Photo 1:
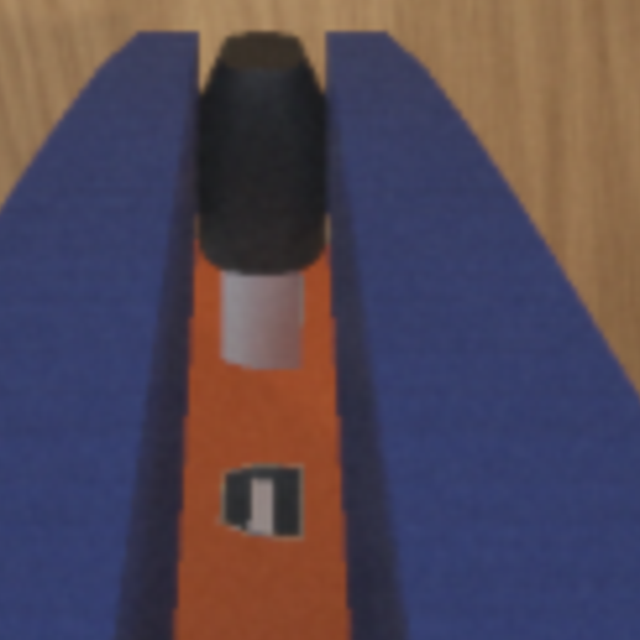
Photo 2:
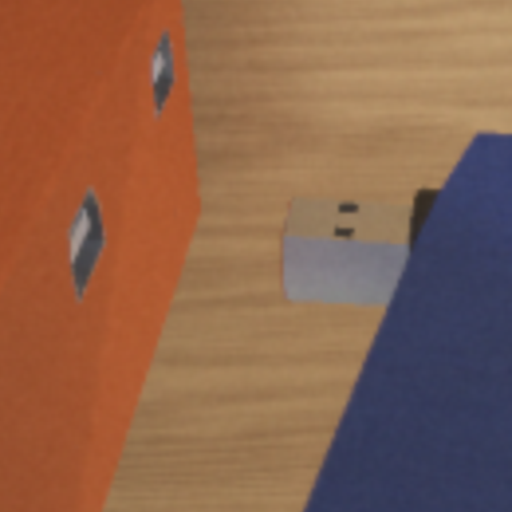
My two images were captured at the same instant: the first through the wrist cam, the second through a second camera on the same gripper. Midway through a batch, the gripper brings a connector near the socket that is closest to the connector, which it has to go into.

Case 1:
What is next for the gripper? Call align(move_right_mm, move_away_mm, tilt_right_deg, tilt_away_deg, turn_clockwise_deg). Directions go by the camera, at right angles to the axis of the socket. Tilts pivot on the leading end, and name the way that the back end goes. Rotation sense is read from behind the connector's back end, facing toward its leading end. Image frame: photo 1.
align(0.6, -0.8, 2, 2, 2)
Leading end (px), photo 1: (262,340)
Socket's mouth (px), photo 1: (262,499)
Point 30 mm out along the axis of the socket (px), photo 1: (271,250)
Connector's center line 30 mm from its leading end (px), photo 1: (262,74)
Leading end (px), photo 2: (287,243)
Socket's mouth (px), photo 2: (86,240)
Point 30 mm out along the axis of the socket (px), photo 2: (402,261)
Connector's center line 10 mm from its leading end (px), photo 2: (390,250)
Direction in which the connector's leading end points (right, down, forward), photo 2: [-1.00, -0.07, -0.06]
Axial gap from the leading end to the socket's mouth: 18.8 mm
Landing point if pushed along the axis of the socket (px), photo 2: (87,230)
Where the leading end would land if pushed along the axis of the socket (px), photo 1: (256,492)
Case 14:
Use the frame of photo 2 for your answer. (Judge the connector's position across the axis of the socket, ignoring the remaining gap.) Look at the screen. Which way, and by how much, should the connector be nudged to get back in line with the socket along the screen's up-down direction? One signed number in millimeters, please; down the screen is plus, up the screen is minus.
+1.0 mm
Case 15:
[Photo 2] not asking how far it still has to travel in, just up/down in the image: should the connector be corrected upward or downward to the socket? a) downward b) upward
a
